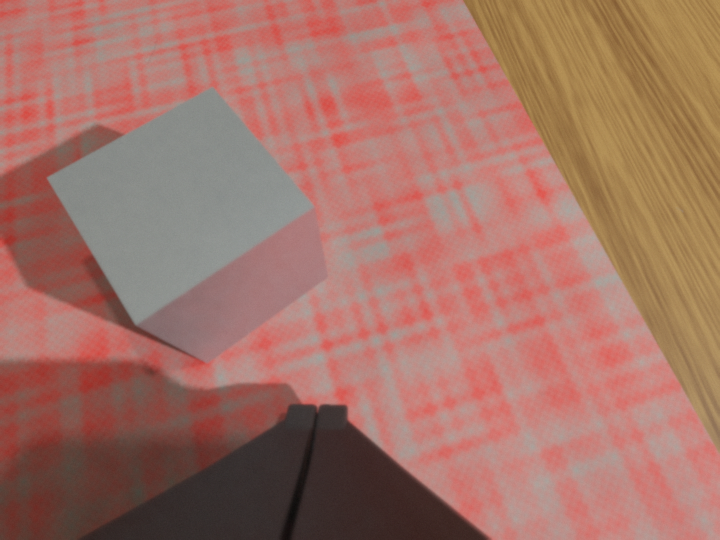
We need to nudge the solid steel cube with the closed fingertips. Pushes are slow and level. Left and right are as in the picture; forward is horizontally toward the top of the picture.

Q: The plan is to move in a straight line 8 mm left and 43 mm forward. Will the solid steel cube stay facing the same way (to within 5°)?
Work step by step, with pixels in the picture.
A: The push goes from [318, 426] to [294, 261].
In the picture, it goes mostly up.
The center of mass is at [209, 235]. Projected to the push's height, it's at [224, 254].
The push's line passes right of the center of mass.
Pushing up, right of the center of mass, turns it counterclockwise.
Answer: No.
